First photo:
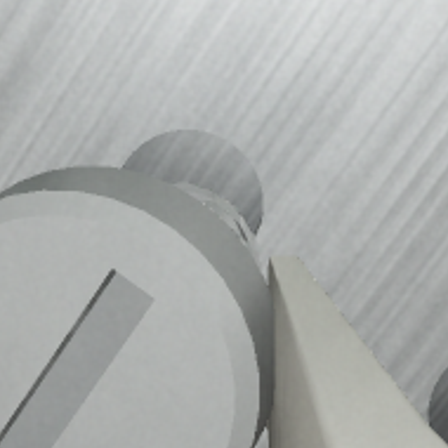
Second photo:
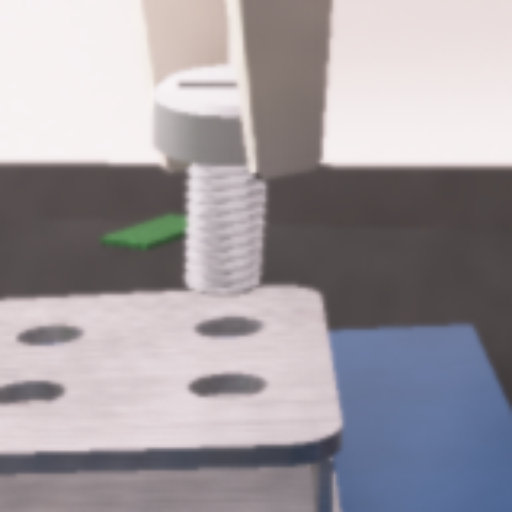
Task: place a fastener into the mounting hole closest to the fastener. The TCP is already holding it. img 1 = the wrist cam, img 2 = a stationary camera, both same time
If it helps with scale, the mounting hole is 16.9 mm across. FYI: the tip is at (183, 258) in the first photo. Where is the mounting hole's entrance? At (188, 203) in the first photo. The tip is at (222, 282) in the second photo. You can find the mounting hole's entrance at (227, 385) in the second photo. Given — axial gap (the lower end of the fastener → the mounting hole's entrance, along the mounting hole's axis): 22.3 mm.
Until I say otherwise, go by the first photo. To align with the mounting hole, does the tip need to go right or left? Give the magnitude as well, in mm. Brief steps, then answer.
Tip at (183, 258), mounting hole at (188, 203)
Gap along the axis ≈ 22.3 mm
Pushed straight in, it lands at (199, 205)
Its miss has a component of 11.0 px right
Scale that way ≈ 8.92 px/mm
Offset = 11.0 / 8.92 = 1.2 mm
Final answer: left, 1.2 mm
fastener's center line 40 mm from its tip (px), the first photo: (68, 381)
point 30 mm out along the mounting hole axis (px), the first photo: (164, 276)
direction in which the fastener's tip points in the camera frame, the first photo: [0.23, -0.28, 0.93]
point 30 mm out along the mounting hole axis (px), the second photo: (223, 248)
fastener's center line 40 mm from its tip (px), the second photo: (231, 92)
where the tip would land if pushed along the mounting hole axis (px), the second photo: (225, 384)
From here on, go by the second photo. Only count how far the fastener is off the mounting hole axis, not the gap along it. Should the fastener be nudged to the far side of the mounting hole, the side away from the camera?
No
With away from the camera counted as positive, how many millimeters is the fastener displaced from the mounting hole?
1.2 mm
